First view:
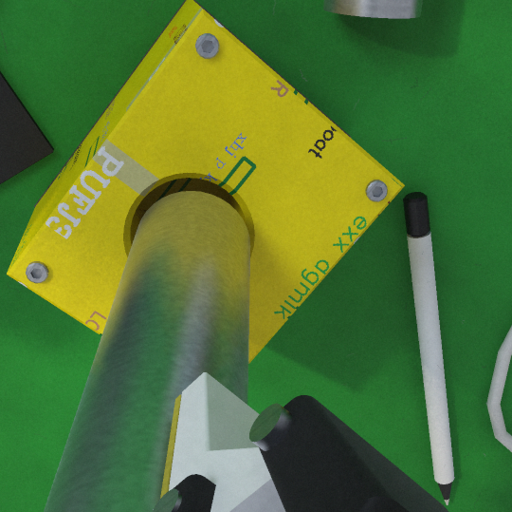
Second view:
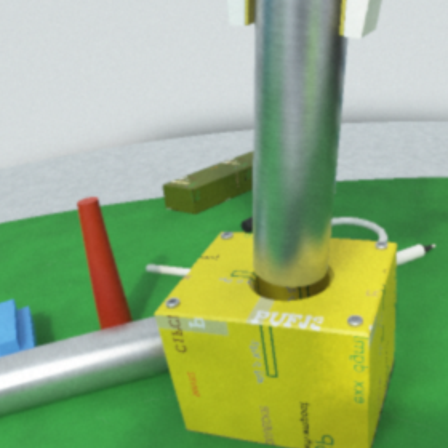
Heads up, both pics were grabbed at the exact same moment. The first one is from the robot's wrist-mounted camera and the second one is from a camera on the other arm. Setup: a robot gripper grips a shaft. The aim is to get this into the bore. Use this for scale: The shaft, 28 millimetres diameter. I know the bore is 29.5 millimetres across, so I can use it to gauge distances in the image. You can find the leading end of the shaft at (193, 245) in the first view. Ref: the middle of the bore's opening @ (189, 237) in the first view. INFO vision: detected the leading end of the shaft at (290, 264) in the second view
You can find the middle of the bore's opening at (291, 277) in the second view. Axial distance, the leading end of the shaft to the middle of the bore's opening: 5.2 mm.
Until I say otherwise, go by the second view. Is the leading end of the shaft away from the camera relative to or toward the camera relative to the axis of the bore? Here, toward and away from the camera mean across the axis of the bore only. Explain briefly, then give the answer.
The second view: leading end at (290, 264), bore at (291, 277)
The first view: leading end at (193, 245), bore at (189, 237)
Let g be the gap along the axis, d the offset away from the second view's camera, and s the offset to the right in the second view
s ≈ 0.1 mm
In the second view it looks 4.8 mm out along the axis: 0.86 g + 0.51 d = 4.8
In the first view it looks 0.5 mm across the axis (right is positive): 0.89 d - 0.46 s = 0.5
Solving: g = 5.2 mm, d = 0.6 mm
Final answer: Away
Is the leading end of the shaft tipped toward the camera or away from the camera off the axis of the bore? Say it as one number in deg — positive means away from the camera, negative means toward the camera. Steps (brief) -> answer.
If it were straight, the shaft would be seen about 61° from end-on
It's seen about 56° from end-on
Its tail end leans 61 - 56 = 5° toward the camera, so its leading end points away from the camera
Final answer: 5
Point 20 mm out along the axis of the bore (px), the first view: (194, 265)
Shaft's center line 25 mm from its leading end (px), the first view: (185, 291)
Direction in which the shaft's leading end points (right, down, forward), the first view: [-0.01, -0.50, 0.86]
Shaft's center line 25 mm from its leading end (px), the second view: (293, 206)
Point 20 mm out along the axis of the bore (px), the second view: (286, 230)
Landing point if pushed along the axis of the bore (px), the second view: (291, 276)
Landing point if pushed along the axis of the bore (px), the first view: (192, 239)
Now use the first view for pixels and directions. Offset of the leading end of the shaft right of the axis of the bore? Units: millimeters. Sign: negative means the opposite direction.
0.5
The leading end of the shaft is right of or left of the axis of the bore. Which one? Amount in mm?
0.5 mm right
